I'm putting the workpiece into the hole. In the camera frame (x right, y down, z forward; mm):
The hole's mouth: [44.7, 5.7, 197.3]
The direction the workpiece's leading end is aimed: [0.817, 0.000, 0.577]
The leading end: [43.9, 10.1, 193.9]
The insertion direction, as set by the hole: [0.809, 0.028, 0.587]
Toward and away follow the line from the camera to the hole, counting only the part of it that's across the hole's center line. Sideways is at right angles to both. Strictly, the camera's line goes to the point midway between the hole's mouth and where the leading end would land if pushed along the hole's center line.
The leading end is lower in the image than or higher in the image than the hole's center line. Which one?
Lower
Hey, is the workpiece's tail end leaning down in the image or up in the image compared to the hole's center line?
Down
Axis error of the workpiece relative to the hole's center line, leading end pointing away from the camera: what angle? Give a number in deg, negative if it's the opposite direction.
-0.8
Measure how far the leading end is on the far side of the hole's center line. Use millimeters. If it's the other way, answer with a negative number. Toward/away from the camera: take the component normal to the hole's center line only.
-2.2
